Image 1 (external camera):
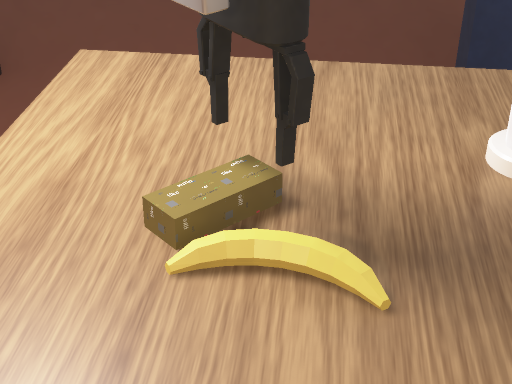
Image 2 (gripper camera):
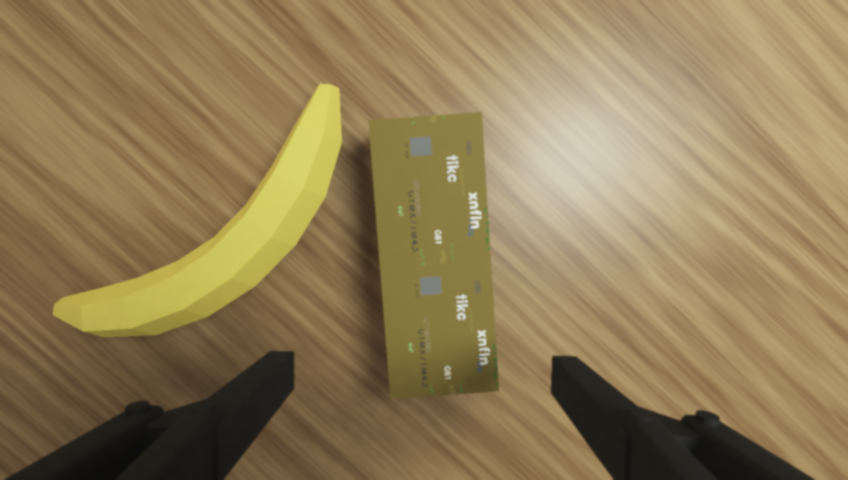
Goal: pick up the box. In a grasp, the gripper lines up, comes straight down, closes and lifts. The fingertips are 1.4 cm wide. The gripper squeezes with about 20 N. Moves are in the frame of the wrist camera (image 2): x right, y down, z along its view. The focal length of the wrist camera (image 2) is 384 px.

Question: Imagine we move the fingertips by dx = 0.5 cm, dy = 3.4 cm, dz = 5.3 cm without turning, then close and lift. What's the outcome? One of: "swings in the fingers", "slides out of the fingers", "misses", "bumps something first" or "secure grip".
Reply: misses

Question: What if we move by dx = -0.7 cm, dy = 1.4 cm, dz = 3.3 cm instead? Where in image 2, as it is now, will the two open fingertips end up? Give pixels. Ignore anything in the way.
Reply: (304, 376) and (509, 380)

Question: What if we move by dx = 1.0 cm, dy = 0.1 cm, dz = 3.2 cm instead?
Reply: (342, 346) and (549, 350)

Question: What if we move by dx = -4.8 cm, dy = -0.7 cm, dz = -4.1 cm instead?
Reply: (39, 399) and (410, 405)

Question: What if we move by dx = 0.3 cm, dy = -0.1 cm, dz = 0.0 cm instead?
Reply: (304, 366) and (560, 370)
